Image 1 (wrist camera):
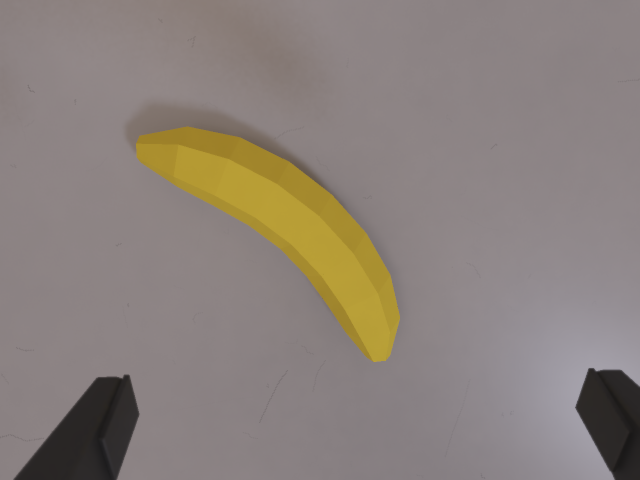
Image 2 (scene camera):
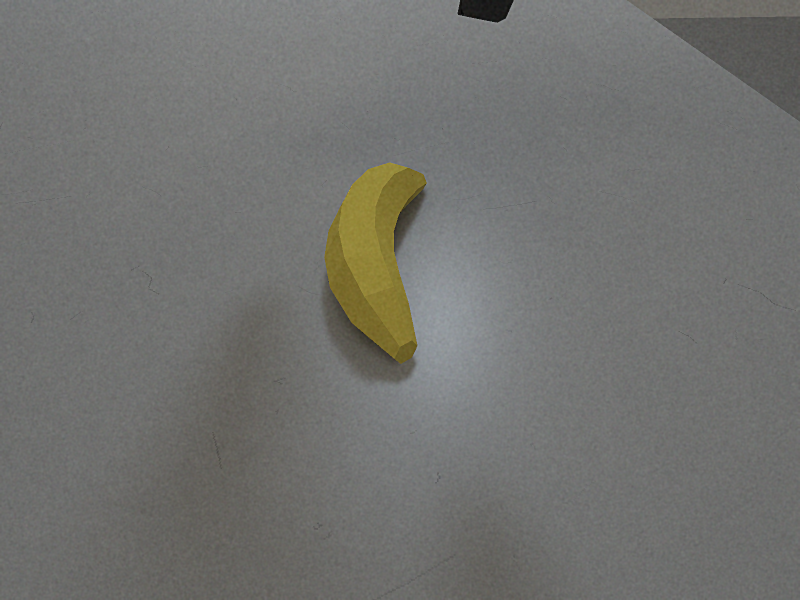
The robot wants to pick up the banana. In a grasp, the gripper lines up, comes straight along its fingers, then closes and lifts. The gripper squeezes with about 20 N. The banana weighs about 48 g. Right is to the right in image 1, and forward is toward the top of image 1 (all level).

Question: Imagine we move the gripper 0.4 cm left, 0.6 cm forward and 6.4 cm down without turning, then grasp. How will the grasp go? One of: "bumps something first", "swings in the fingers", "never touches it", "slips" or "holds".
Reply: never touches it

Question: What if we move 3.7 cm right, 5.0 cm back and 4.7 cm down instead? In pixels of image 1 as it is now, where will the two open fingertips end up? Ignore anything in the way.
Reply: (302, 448) and (603, 443)

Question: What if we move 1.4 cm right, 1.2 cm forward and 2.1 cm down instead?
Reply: (209, 307) and (599, 302)

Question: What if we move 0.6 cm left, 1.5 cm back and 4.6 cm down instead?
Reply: (165, 358) and (486, 353)
